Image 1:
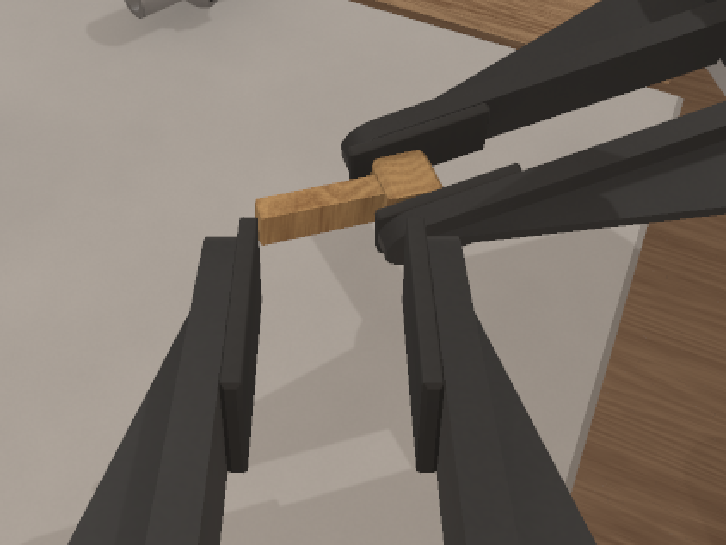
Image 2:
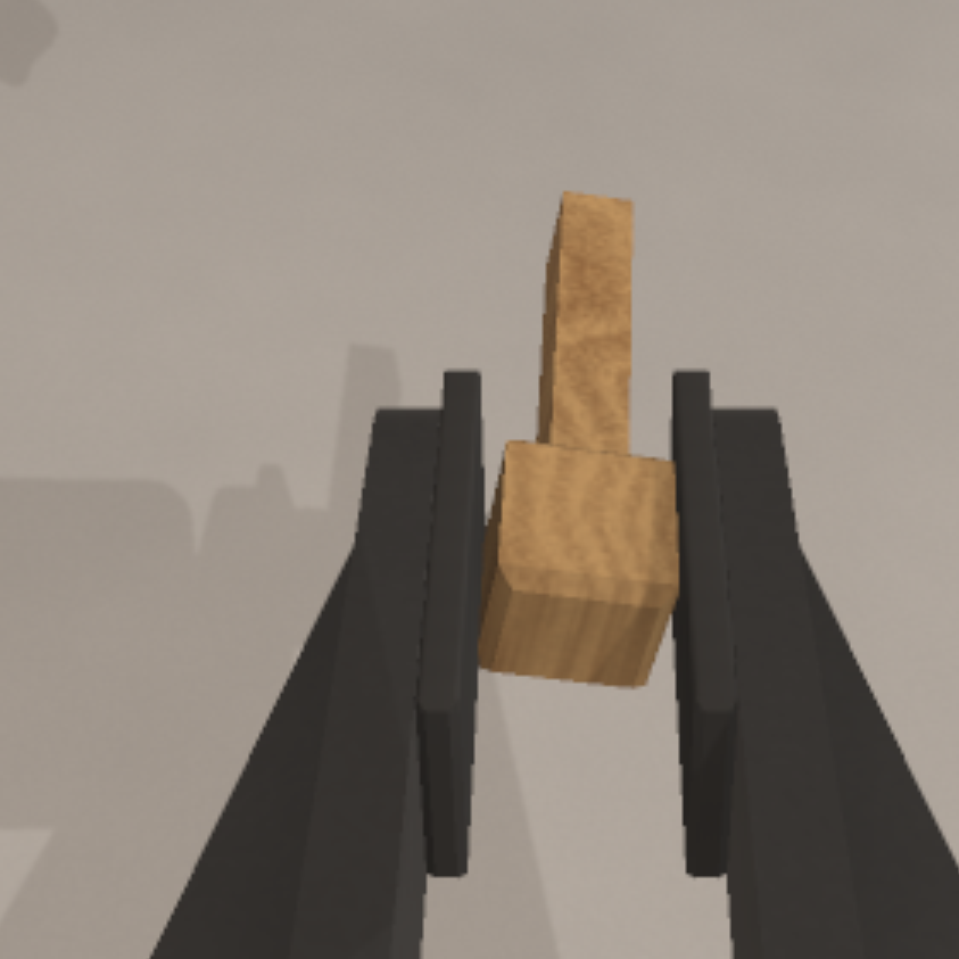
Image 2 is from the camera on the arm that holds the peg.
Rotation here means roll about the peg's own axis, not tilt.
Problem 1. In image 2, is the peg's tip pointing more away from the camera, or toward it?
Away
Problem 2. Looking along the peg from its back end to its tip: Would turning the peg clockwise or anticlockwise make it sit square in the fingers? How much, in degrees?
Anticlockwise, 9.7 degrees
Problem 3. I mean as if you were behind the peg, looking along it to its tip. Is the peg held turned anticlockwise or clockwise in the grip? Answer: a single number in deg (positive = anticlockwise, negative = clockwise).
-9.7
